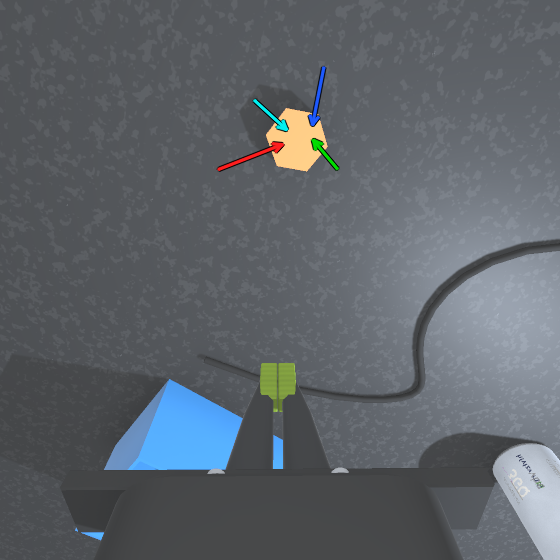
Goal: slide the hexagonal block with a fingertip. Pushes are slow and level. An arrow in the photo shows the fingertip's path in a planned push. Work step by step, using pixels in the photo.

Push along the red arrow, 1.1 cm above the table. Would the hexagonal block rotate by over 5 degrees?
Center of mass: (296, 139)
Path: (219, 169) to (282, 144)
Looking along the push, its line passes 0.1 cm left of the center of mass.
That leaves almost no lever to turn it.
Answer: No
